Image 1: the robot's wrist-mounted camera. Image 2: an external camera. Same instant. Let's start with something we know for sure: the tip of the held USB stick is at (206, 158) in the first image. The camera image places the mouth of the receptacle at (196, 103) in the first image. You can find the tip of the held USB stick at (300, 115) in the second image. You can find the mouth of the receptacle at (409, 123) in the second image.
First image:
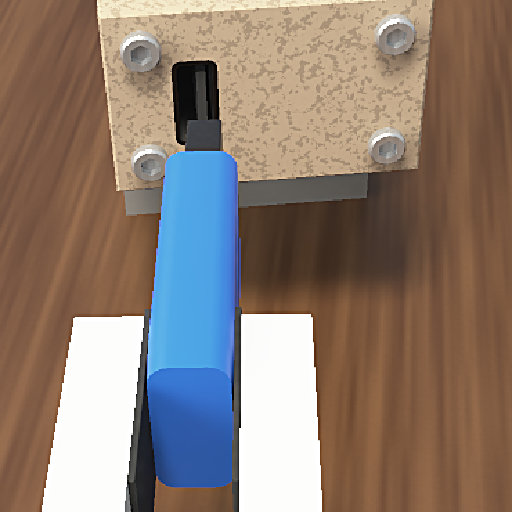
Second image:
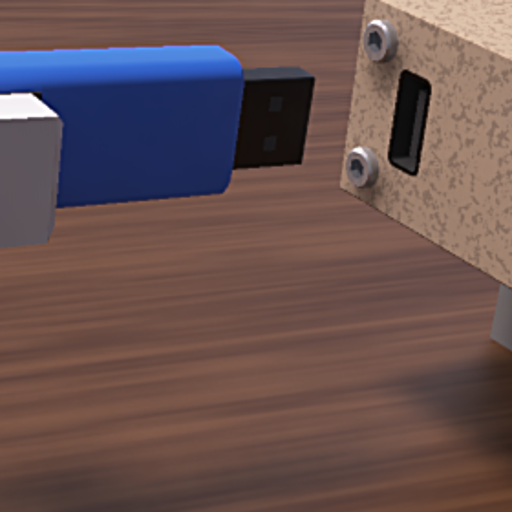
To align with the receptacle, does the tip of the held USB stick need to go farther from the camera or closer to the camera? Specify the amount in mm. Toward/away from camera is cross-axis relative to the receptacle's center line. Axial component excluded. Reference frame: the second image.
Farther, 1.8 mm
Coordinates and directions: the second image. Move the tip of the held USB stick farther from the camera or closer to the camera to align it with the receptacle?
Farther
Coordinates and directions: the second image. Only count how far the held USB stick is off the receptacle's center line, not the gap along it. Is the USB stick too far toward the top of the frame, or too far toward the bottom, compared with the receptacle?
Too far toward the top
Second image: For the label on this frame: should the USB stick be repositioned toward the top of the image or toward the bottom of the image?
Bottom
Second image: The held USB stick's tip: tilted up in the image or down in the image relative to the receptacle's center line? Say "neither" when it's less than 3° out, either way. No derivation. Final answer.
Down
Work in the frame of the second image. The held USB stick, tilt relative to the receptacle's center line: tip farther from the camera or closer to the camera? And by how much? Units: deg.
Closer, 4°
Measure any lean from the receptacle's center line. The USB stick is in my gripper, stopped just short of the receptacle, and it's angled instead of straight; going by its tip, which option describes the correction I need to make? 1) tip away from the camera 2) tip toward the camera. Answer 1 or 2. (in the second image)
1
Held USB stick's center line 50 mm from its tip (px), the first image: (192, 421)
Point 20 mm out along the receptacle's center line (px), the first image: (206, 183)
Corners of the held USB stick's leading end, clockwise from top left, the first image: (187, 119), (221, 118), (225, 196), (192, 197)
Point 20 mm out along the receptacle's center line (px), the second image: (295, 143)
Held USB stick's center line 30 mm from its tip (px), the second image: (93, 128)
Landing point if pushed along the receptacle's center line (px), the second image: (414, 97)
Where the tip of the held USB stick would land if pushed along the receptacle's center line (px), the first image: (196, 80)
